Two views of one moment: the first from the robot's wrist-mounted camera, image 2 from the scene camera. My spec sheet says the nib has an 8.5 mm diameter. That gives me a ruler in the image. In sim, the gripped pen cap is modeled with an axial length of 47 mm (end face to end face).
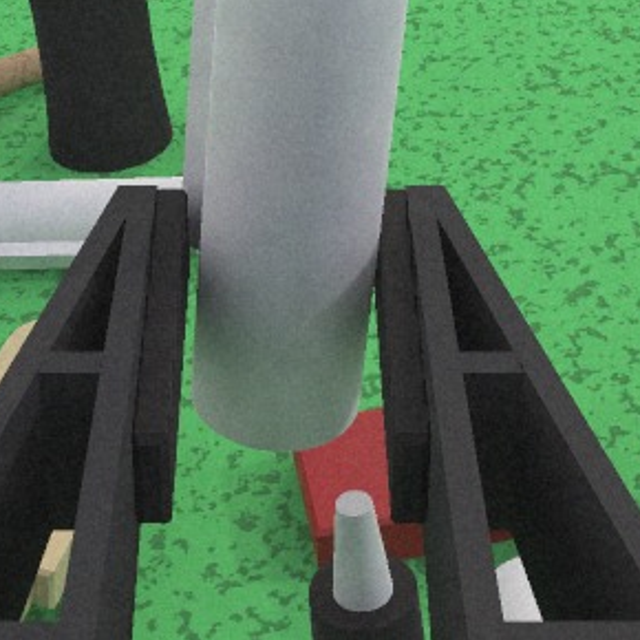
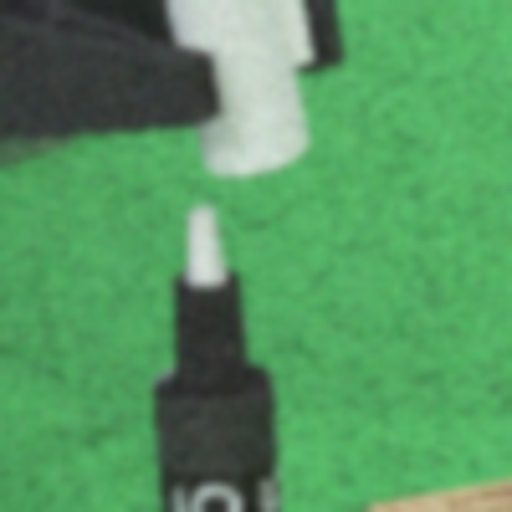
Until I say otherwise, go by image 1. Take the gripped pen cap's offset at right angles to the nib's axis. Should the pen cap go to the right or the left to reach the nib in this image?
The right
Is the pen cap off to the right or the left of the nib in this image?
The left
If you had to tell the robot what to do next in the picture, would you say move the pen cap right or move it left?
I'd say move it right.
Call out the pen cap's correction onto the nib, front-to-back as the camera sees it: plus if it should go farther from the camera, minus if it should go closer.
-4.6 mm
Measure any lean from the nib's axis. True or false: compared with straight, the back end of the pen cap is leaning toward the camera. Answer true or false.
true
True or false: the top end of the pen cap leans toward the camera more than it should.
True
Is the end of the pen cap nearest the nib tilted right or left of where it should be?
left
